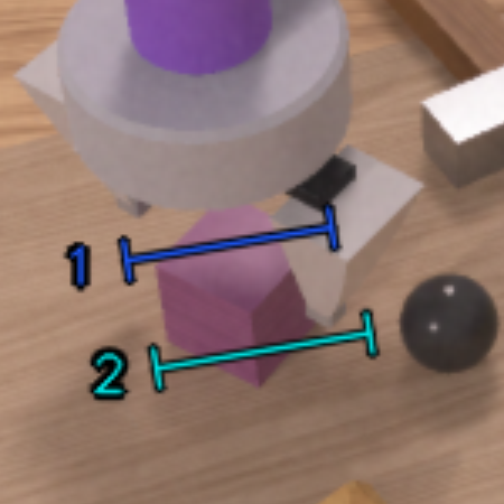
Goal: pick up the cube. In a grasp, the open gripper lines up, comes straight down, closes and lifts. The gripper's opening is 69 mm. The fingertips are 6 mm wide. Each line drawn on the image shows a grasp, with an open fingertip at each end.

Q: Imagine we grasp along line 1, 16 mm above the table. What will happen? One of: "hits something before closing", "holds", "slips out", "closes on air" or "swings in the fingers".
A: slips out
